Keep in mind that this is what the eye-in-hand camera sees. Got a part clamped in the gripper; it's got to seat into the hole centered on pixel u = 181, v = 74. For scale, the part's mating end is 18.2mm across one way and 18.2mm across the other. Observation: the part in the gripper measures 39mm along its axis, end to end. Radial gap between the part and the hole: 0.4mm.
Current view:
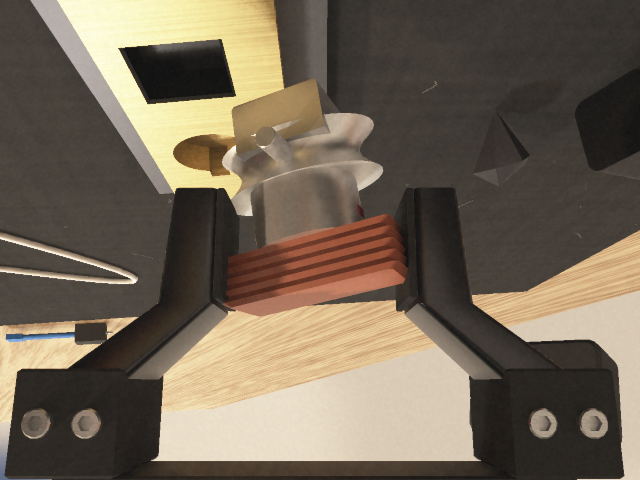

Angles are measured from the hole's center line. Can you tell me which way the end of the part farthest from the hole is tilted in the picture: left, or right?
Right
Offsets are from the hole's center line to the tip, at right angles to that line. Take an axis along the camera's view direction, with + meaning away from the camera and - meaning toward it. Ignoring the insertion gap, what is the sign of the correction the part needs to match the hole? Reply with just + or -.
+
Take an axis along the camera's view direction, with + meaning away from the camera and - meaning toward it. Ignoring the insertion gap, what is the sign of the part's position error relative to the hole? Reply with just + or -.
-
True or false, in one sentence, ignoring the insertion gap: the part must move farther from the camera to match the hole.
True, it must move farther from the camera.
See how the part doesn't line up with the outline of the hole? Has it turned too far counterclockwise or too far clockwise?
counterclockwise
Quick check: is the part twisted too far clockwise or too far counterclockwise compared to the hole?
counterclockwise
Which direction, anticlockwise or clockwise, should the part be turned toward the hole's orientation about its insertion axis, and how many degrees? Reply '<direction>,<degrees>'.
clockwise,20.8
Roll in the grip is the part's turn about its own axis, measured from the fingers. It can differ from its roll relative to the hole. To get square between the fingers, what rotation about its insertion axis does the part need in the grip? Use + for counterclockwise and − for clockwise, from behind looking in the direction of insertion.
-21.0°
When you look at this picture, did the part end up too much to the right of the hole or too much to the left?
right
